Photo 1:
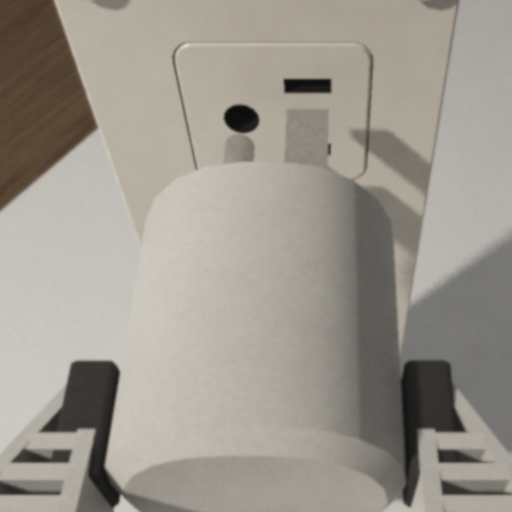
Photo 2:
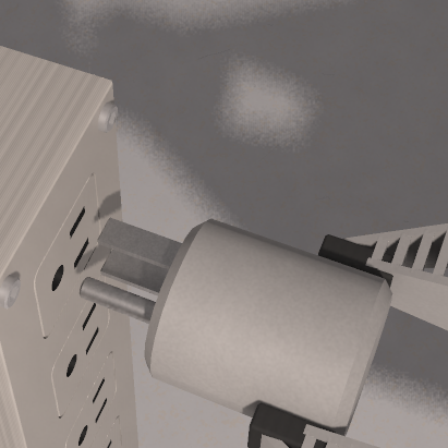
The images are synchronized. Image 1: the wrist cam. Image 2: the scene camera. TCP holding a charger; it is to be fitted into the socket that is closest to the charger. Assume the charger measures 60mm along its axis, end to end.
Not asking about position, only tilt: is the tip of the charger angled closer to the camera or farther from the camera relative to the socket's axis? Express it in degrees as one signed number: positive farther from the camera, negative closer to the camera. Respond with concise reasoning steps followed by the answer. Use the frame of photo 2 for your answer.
If it were straight, the charger would be seen about 75° from end-on
It's seen about 75° from end-on
Its tail end leans 75 - 75 = 0°
=> 0
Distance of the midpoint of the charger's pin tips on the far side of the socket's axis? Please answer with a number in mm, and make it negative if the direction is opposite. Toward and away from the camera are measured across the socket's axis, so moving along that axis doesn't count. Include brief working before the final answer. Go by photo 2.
Photo 2: tip at (94, 264), socket at (69, 256)
Photo 1: tip at (276, 143), socket at (277, 119)
Let g be the gap along the axis, d the offset away from photo 2's camera, and s the offset downward in photo 2
s ≈ -0.2 mm
In photo 2 it looks 5.7 mm out along the axis: 0.96 g + 0.28 d = 5.7
In photo 1 it looks 0.1 mm across the axis (right is positive): 0.56 d - 0.83 s = 0.1
Solving: g = 6.0 mm, d = -0.1 mm
=> -0.1
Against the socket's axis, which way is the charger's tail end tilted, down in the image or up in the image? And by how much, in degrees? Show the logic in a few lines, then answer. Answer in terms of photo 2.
Tip at (94, 264)
50 mm back along its center line: (318, 348)
If it were straight, that would be at (318, 347)
The difference has a component of 0.9 px down in the image
At about 4.97 px/mm, that's 0.9 / 4.97 = 0.2 mm
Its tail end leans asin(0.2 / 50) = 0° that way
=> 0°
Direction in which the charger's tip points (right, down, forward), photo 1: [0.00, -0.88, 0.48]
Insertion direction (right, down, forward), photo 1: [0.00, -0.87, 0.48]
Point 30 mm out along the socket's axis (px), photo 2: (198, 304)
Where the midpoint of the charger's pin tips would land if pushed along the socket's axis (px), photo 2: (69, 255)
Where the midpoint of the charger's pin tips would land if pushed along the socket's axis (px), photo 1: (278, 117)
